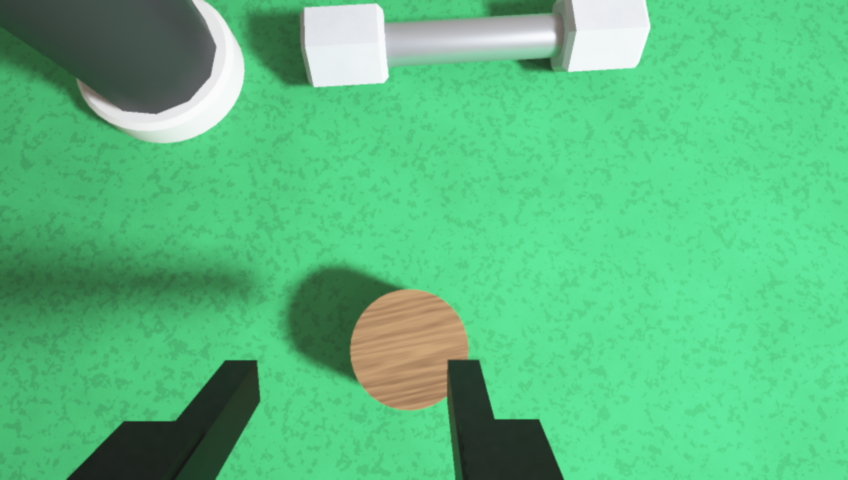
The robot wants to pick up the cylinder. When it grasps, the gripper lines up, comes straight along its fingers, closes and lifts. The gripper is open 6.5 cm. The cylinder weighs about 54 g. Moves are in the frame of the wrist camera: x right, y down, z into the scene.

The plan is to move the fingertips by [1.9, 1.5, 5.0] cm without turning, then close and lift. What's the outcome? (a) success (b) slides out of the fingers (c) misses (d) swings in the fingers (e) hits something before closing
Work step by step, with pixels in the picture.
Open fingertips: [340, 380] and [484, 380]
Their height above the table: 4.3 cm
Way in: clear.
Between the pads: nothing. They close 0.3 cm short of it.
Answer: c

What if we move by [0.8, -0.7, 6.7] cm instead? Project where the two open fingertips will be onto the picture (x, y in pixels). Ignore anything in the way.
[322, 325] and [456, 325]

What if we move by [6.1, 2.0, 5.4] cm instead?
[433, 389] and [574, 389]

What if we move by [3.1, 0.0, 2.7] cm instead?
[358, 361] and [520, 360]

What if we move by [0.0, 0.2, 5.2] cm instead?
[298, 351] and [441, 351]

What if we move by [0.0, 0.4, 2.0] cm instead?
[276, 374] and [444, 373]

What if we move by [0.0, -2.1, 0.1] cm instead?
[260, 319] and [446, 318]

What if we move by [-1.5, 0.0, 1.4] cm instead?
[232, 369] and [405, 368]
